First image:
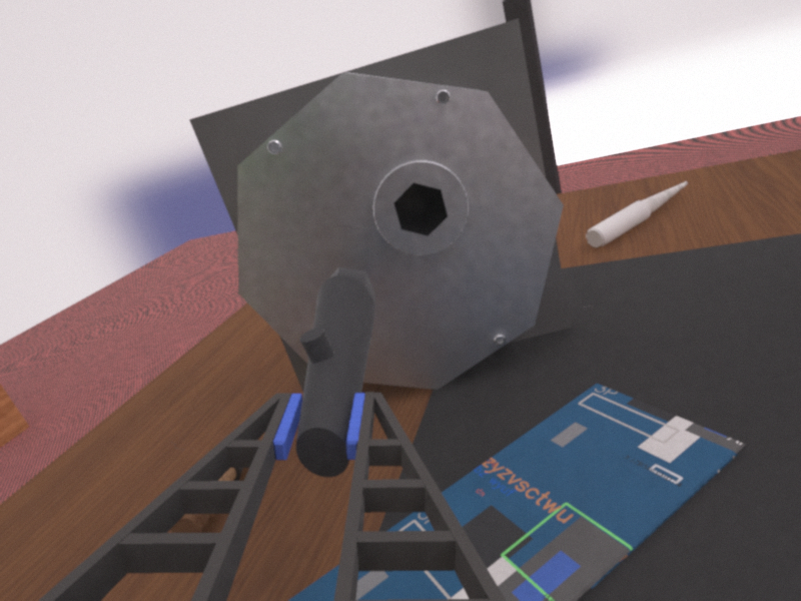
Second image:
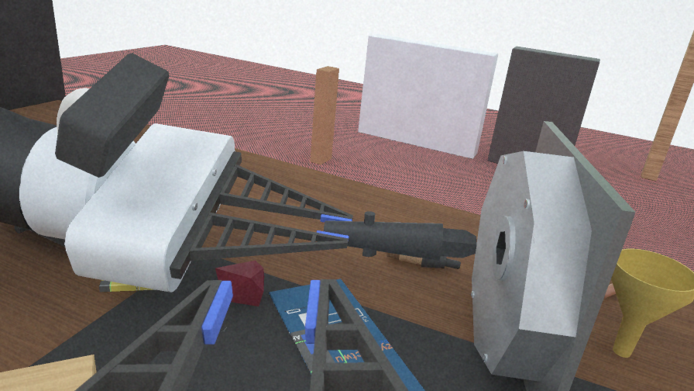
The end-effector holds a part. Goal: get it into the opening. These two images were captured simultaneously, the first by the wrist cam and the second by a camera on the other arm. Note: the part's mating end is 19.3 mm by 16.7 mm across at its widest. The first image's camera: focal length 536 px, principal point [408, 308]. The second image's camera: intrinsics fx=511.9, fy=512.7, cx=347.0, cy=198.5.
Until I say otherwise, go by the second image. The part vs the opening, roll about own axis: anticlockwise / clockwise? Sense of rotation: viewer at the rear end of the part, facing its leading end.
Anticlockwise

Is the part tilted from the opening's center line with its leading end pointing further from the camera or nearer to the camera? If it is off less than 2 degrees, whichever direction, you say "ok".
ok

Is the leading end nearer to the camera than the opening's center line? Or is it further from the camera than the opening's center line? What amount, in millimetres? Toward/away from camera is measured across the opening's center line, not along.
Further, 37 mm

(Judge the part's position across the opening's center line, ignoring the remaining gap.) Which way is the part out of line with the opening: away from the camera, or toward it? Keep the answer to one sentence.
It is out of line away from the camera.

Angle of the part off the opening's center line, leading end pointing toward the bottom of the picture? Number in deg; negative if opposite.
-2.5

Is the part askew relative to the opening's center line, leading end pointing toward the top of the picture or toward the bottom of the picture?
Up
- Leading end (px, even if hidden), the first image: [350, 282]
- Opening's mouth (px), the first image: [420, 209]
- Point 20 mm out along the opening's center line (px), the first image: [423, 223]
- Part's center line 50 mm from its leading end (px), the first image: [339, 351]
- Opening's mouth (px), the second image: [500, 247]
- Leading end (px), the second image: [474, 245]
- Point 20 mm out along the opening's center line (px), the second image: [463, 242]
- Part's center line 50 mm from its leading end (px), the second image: [393, 237]
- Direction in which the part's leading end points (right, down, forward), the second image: [0.99, 0.09, -0.07]
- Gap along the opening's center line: 7 mm
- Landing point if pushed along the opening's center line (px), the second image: [485, 246]
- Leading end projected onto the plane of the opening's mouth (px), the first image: [351, 276]

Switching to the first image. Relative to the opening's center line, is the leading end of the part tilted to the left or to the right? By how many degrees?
Left, 1.2 degrees
